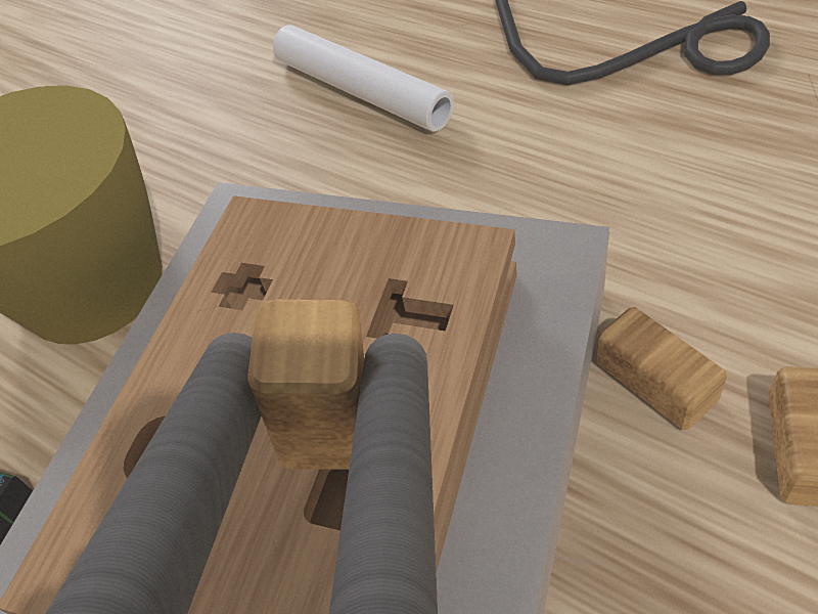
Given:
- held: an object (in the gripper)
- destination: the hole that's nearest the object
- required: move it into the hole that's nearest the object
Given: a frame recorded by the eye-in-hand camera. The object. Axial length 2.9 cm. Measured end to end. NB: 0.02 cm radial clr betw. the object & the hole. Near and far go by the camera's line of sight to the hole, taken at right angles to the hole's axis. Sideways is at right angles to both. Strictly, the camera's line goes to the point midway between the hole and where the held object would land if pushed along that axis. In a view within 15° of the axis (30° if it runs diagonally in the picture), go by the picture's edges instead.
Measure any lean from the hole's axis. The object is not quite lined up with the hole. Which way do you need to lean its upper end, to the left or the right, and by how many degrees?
To the left, 4°

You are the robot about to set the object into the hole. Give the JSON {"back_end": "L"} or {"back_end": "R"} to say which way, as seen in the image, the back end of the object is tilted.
{"back_end": "R"}

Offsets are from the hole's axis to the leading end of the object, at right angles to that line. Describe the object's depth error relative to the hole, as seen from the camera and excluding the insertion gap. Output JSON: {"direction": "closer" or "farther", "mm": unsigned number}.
{"direction": "closer", "mm": 0.9}

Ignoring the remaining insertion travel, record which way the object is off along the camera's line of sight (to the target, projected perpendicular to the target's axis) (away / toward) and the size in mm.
Toward, 0.9 mm

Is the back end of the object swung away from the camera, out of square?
No

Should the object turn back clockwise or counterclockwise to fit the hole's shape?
clockwise

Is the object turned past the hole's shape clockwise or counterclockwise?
counterclockwise

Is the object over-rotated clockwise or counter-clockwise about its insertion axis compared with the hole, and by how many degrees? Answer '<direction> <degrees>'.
counter-clockwise 16
